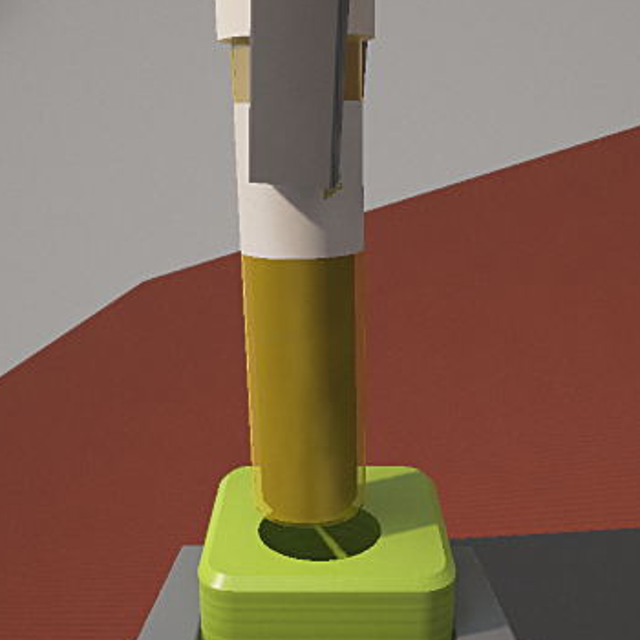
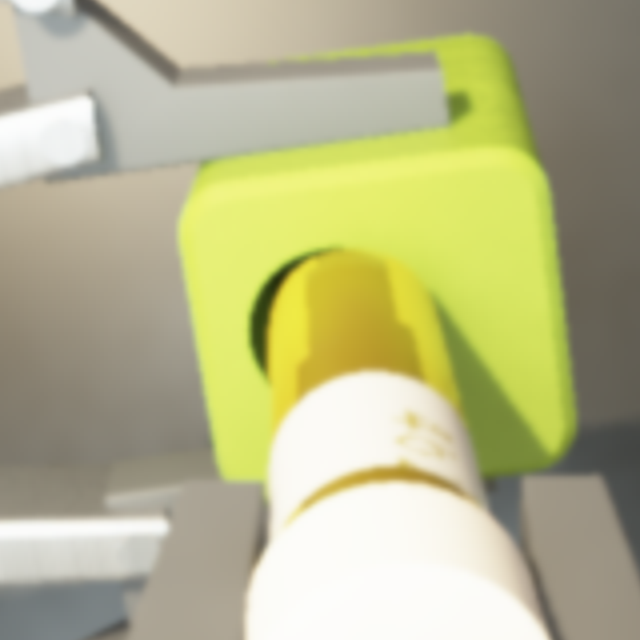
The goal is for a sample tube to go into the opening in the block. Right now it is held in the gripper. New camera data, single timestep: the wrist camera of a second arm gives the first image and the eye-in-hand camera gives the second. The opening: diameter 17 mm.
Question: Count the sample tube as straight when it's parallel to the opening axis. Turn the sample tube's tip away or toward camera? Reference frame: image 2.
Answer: toward

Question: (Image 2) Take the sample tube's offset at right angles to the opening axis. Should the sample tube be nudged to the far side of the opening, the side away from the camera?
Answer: Yes

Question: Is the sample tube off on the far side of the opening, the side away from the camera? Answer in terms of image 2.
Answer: No

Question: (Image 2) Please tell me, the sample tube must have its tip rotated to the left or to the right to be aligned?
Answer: To the right.

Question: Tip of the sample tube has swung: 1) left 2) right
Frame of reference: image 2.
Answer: 1

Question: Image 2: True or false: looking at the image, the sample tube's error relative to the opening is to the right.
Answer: True
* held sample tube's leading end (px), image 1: (310, 505)
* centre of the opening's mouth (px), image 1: (319, 529)
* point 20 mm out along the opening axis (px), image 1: (319, 393)
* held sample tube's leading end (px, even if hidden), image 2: (353, 324)
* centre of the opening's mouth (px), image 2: (336, 331)
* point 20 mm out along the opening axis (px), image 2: (330, 413)
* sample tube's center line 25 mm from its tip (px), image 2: (366, 421)
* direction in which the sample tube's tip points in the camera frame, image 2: [-0.08, -0.23, 0.97]
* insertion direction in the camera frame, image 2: [-0.03, -0.27, 0.96]
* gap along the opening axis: 3 mm
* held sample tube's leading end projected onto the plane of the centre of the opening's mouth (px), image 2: (354, 315)
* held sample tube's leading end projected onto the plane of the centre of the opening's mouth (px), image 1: (310, 522)

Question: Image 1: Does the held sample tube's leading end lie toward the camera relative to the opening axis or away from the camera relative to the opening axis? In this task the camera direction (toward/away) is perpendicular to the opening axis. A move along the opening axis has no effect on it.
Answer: away
